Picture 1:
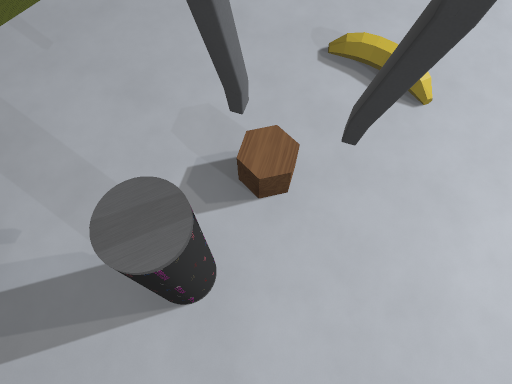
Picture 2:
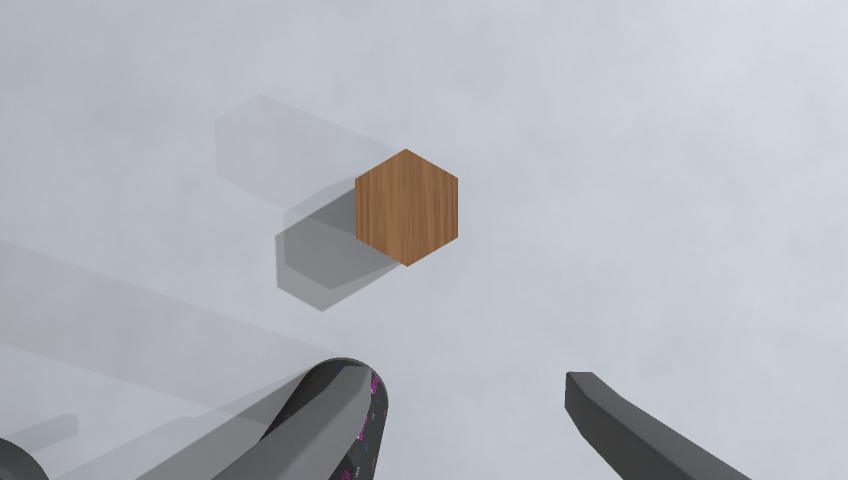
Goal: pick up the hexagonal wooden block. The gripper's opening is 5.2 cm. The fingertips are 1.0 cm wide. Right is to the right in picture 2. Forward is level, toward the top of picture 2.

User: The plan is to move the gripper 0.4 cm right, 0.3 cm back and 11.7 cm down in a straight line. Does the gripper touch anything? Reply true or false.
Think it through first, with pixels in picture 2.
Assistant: Path of the gripper's tip: [467, 388] to [461, 305]
Height above the table: 15.7 cm to 4.0 cm
Nothing is in the way.
Answer: false
